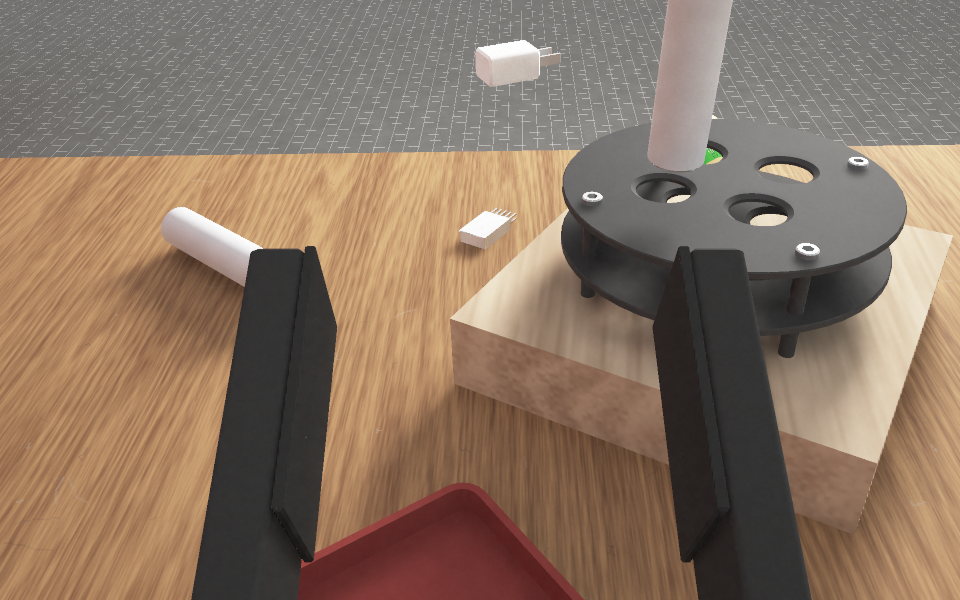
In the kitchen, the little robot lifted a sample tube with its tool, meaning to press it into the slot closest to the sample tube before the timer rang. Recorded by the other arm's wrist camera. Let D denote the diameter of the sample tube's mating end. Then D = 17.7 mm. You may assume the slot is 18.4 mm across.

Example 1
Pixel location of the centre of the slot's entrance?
(663, 187)
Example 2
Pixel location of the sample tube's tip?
(675, 160)
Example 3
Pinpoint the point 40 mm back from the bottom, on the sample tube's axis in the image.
(694, 36)
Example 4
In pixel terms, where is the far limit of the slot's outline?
(665, 175)
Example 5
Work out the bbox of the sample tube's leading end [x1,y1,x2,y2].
[649, 148, 700, 172]
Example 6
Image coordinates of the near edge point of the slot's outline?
(662, 200)
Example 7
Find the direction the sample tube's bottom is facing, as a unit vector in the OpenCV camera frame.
[0.00, 0.80, 0.61]
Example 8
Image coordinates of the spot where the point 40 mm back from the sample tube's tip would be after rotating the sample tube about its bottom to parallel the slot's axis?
(688, 34)
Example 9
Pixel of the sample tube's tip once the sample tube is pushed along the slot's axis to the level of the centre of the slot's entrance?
(670, 201)
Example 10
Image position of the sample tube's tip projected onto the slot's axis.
(667, 146)
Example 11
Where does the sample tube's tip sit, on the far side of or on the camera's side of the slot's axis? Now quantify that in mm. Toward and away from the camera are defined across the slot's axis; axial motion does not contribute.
camera's side, 10 mm
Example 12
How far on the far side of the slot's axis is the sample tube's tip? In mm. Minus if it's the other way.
-10
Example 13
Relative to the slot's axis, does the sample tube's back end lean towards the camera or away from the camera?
towards
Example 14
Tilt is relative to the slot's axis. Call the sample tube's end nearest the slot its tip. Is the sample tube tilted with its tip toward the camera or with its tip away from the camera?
It's tilted 2° with its tip away from the camera.
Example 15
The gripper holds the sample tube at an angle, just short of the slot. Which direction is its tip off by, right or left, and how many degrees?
Left, 3 degrees
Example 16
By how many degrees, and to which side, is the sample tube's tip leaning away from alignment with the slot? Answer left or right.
3 degrees, left
